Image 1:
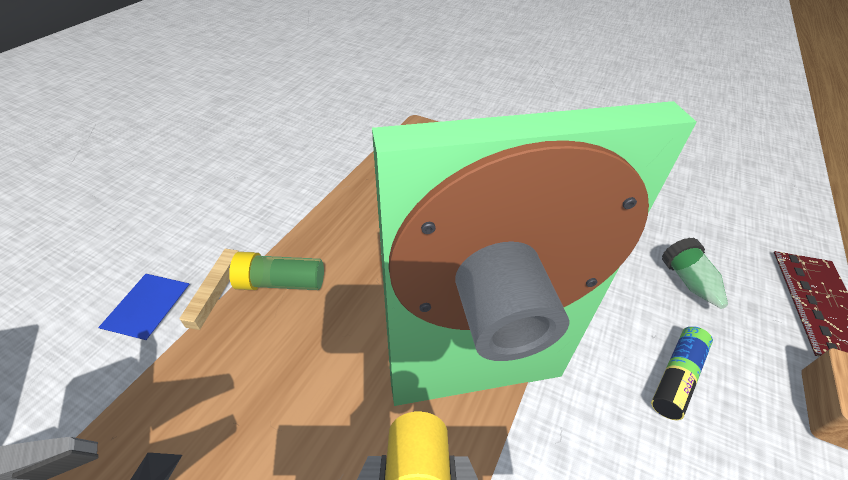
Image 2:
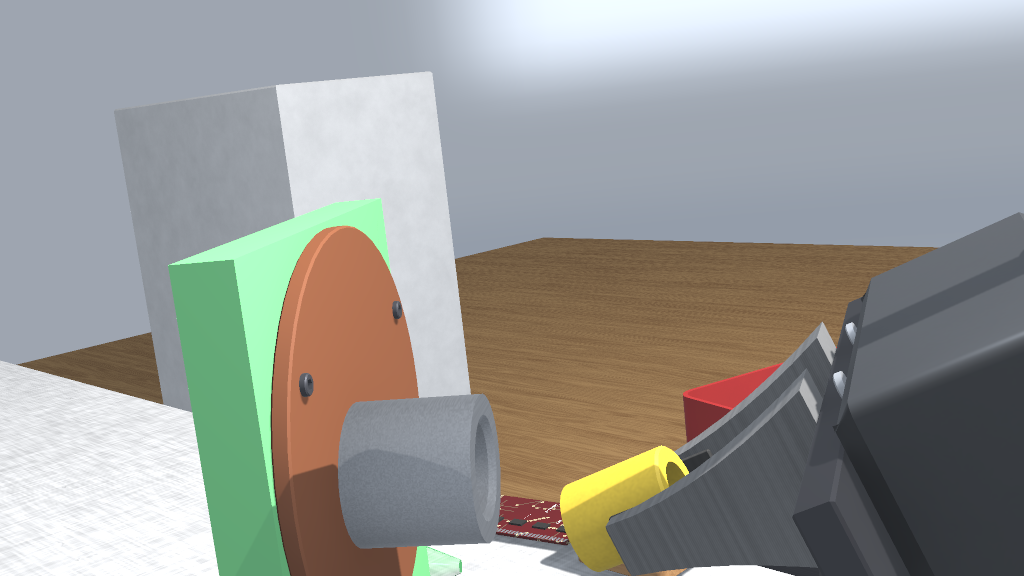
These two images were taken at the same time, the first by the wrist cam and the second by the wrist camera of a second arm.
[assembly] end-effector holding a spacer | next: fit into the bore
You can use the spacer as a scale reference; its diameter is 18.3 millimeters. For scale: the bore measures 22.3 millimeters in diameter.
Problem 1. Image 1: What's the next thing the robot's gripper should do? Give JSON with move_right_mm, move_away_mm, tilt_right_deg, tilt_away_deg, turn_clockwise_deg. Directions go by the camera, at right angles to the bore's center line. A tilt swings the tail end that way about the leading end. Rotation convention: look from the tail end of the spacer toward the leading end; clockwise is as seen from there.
{"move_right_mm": 43.2, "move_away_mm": 12.2, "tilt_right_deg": 5, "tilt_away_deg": 25, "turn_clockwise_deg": 0}
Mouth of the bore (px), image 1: (522, 336)
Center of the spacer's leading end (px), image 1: (418, 433)
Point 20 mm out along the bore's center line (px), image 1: (542, 386)
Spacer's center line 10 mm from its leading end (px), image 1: (417, 461)
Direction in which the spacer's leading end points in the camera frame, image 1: [0.00, -0.40, 0.92]
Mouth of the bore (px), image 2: (486, 467)
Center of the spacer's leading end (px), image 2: (585, 527)
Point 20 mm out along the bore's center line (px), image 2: (567, 463)
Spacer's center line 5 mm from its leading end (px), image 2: (606, 518)
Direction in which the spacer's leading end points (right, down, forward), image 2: [-0.82, 0.42, 0.39]
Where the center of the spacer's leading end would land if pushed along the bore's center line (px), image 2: (447, 533)
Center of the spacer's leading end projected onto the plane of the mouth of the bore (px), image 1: (403, 352)
